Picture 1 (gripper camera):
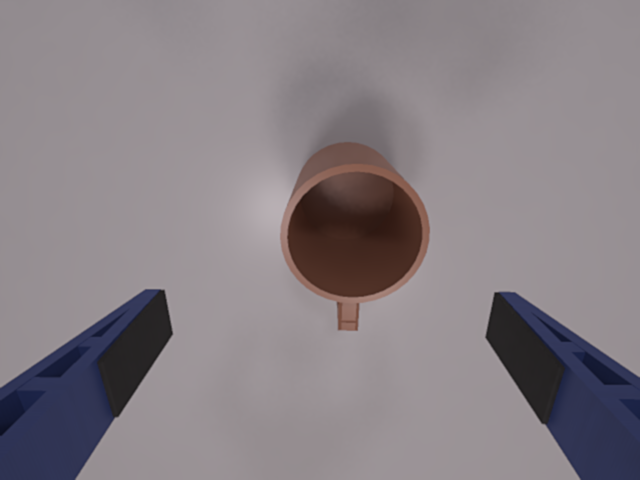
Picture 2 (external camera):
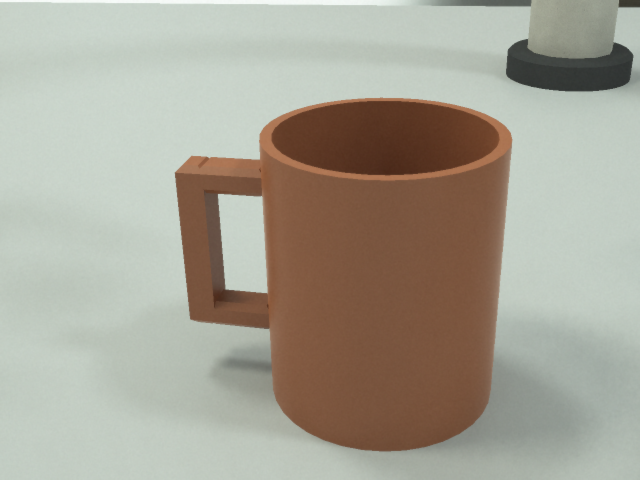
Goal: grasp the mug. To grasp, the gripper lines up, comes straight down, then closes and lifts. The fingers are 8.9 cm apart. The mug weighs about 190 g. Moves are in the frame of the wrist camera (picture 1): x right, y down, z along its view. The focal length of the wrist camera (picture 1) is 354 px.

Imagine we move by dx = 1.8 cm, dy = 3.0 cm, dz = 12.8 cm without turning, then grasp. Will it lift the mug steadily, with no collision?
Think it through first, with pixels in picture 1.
Open fingertips: (281, 318) and (420, 319)
Their height above the table: 5.6 cm
Way in: clear.
The fingers overlap it by 1.9 cm from their tips.
Width at the pads: 1.1 cm
Once gripped, the pads press on it head-on.
Weight: about 190 g
Center of mass: (348, 219), 5.7 cm horizontally from the middle of where it's gripped
The pads can hold that.
Answer: Yes.

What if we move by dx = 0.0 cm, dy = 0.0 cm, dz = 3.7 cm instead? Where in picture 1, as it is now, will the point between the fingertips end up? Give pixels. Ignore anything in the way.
(325, 293)

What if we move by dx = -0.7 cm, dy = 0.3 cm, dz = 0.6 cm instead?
(302, 318)

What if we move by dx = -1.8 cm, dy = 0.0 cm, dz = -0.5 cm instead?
(260, 317)

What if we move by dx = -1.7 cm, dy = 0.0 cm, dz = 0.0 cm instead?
(265, 313)

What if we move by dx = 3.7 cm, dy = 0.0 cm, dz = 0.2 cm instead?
(458, 312)

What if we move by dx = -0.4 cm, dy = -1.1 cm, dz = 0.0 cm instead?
(313, 273)

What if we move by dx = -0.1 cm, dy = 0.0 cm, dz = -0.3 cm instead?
(325, 315)
